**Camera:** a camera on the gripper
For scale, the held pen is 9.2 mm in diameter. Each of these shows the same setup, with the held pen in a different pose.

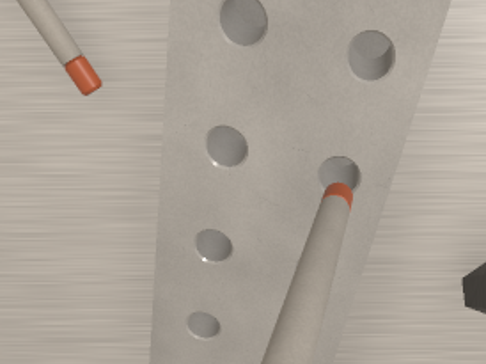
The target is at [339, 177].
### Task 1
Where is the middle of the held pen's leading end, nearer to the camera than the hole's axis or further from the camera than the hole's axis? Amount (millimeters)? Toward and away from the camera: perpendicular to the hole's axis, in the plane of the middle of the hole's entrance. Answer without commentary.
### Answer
5.4 mm further
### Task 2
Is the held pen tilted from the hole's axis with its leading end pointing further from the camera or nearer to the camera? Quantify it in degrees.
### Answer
5° further

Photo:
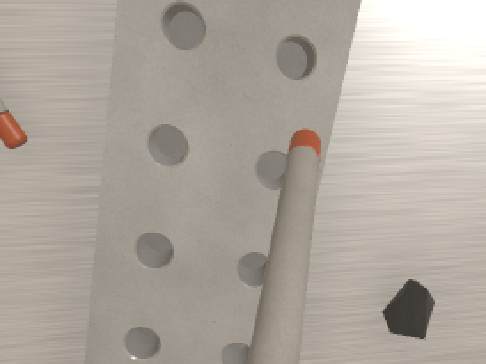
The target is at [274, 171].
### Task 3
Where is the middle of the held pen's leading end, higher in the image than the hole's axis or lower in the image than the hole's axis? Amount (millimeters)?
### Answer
11.0 mm higher
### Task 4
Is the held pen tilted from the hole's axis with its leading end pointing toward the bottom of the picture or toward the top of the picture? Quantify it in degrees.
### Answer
18° up

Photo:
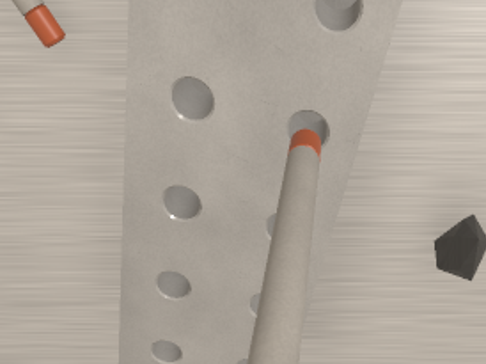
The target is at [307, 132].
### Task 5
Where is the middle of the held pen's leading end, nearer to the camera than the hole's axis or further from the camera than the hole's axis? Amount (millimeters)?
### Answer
0.0 mm
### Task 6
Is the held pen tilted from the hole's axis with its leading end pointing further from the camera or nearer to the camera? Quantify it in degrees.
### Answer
0°

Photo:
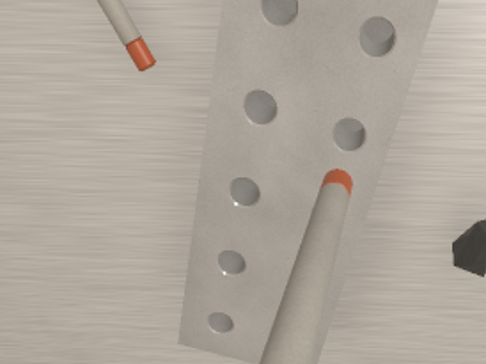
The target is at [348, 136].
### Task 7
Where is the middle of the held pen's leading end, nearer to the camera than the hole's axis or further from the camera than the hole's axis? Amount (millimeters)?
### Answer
4.6 mm nearer
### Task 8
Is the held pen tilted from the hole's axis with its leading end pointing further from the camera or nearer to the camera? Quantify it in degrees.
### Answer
2° further

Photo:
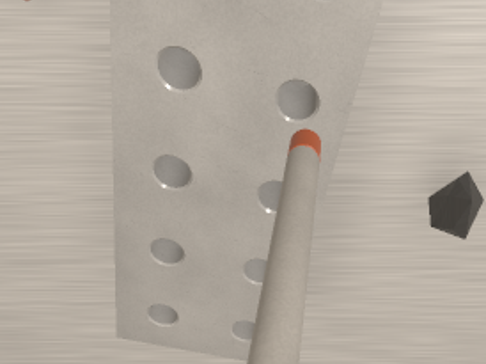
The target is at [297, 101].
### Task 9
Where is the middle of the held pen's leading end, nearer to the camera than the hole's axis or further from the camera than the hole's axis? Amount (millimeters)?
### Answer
6.0 mm further
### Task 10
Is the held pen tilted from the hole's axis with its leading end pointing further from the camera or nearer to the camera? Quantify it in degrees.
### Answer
7° further

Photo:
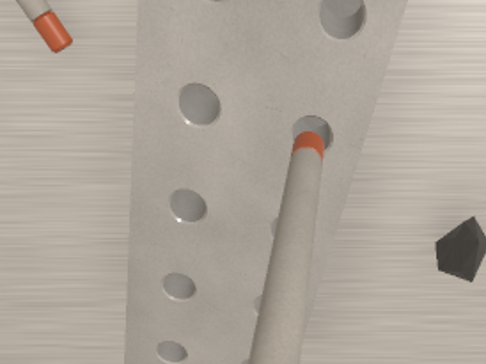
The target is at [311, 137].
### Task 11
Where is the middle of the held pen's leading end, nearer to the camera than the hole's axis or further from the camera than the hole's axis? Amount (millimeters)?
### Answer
2.0 mm nearer
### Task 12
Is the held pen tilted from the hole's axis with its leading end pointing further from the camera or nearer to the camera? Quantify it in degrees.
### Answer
0°

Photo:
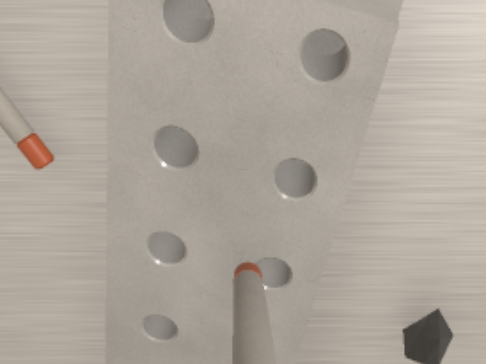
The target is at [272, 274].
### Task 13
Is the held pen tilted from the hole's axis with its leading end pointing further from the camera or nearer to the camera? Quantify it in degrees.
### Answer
23° further
